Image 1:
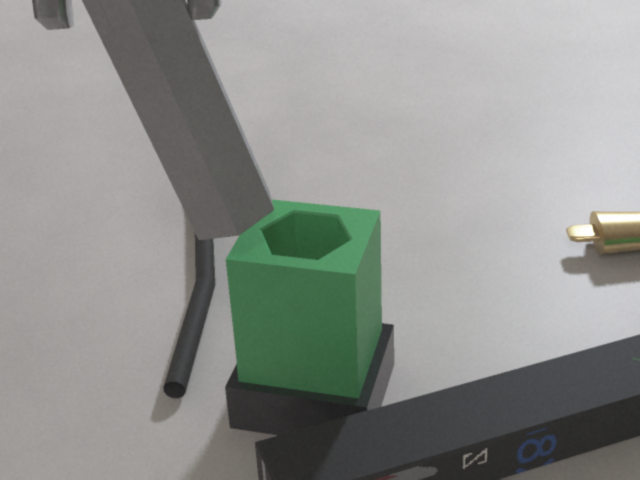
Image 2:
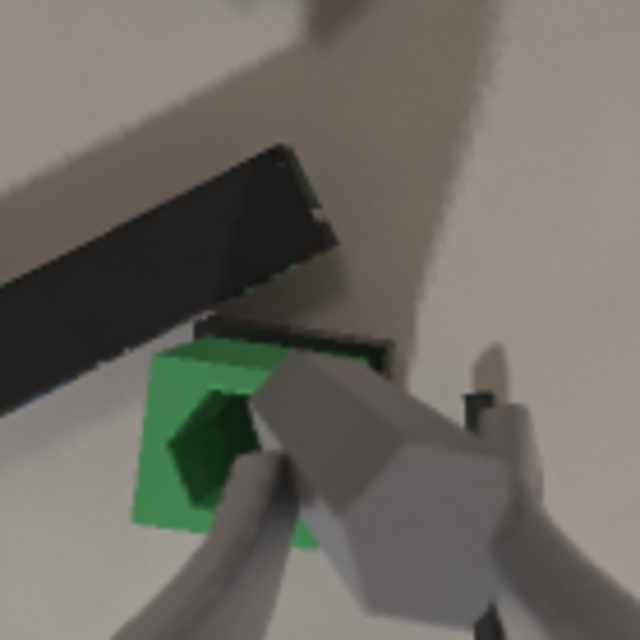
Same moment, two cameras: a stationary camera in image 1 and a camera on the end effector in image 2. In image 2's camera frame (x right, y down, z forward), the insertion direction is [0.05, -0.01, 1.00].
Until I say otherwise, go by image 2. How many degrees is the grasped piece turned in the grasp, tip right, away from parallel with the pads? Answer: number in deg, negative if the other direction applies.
-17
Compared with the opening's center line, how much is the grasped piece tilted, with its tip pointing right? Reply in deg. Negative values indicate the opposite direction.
-18
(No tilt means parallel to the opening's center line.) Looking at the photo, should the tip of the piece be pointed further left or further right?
It should be pointed further right.
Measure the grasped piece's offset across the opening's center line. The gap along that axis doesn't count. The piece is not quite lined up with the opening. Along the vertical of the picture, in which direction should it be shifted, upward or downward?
Downward
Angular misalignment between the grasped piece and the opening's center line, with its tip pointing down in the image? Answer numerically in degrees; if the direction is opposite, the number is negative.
-1
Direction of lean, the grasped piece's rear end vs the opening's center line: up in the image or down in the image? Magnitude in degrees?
down, 1 degree
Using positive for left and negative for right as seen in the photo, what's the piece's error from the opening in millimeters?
-12 mm
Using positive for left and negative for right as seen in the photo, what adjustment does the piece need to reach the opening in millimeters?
+12 mm
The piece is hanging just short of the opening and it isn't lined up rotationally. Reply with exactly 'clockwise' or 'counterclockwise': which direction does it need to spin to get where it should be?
counterclockwise
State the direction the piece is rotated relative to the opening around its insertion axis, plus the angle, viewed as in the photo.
clockwise, 6°
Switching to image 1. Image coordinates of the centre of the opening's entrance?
(305, 234)
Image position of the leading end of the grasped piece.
(235, 216)
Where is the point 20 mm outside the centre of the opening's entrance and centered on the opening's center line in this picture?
(299, 140)
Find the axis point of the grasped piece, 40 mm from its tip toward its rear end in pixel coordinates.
(142, 15)
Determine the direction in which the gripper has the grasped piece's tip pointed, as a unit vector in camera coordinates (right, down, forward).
[0.34, 0.81, 0.48]
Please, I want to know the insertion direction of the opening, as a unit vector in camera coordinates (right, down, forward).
[0.04, 0.83, 0.55]
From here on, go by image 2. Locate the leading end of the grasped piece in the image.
(313, 412)
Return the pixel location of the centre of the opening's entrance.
(233, 452)
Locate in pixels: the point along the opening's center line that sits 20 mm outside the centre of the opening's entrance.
(194, 478)
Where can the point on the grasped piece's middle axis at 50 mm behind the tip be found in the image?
(387, 486)
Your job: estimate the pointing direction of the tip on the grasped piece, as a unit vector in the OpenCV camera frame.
[-0.26, -0.02, 0.97]
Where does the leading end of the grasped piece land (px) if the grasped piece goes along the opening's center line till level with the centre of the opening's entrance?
(323, 405)
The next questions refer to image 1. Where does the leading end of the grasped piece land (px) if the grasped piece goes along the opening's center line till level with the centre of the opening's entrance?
(238, 250)
